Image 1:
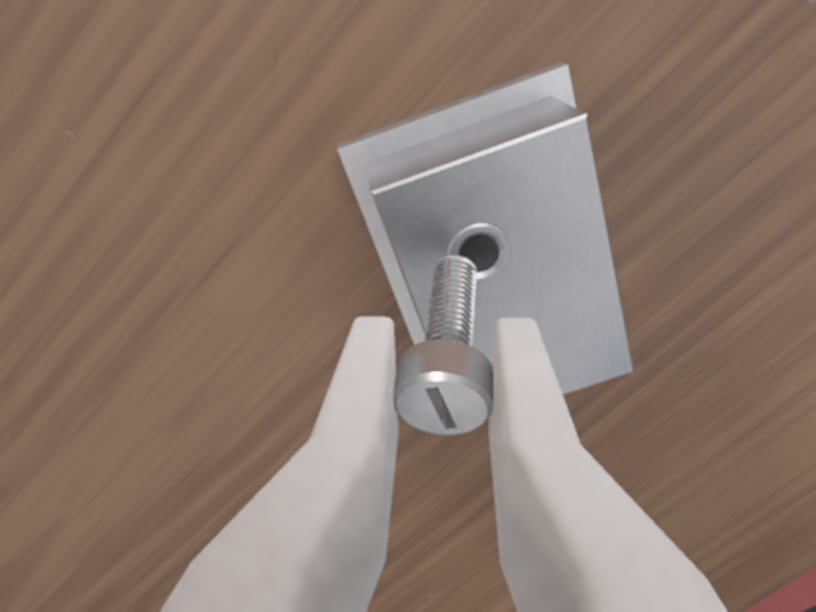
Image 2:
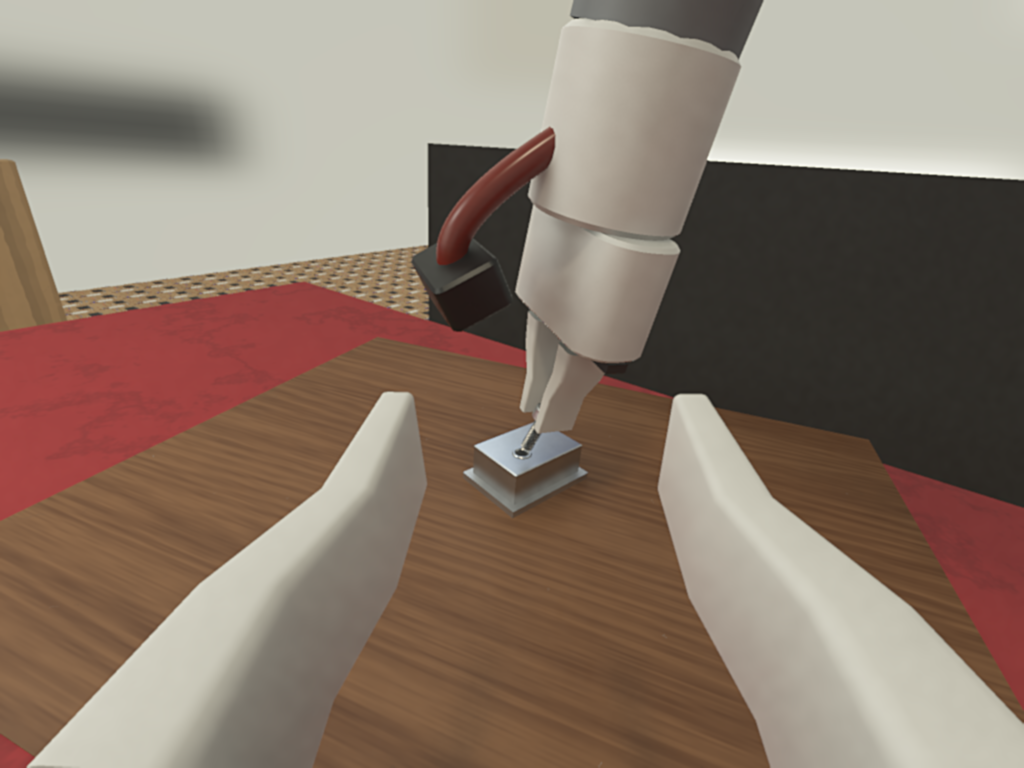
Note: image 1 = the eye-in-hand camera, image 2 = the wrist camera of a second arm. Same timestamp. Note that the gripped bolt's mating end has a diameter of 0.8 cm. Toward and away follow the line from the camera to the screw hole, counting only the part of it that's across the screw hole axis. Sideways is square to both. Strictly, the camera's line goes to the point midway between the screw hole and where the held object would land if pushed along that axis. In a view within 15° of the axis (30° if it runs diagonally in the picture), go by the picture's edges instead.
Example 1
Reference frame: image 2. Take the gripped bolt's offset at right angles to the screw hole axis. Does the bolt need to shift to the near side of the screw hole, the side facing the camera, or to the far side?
far
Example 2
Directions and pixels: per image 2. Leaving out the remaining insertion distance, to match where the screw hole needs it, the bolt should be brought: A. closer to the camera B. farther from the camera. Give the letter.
B
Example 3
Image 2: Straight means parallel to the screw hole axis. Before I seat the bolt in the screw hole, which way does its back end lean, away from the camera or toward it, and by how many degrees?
Toward the camera, by 3.5 degrees.
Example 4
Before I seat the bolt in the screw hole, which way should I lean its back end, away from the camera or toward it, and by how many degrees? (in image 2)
Away from the camera, by 3.5 degrees.
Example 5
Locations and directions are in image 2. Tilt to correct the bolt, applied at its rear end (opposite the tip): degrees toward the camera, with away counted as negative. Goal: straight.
-3.5°
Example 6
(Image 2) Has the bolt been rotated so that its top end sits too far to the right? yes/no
yes
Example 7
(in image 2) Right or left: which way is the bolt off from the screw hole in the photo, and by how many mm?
Right, 2 mm
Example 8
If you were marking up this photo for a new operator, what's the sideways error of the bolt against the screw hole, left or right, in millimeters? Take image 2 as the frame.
Right, 2 mm
